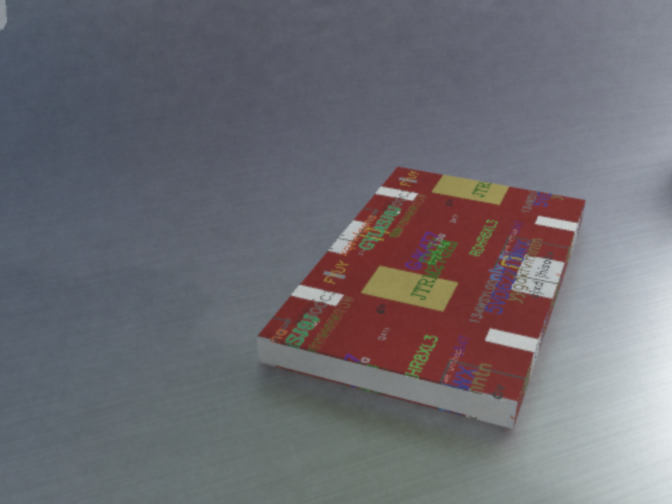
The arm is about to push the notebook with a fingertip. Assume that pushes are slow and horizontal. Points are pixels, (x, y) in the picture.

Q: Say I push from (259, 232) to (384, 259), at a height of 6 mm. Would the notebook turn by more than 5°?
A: No.
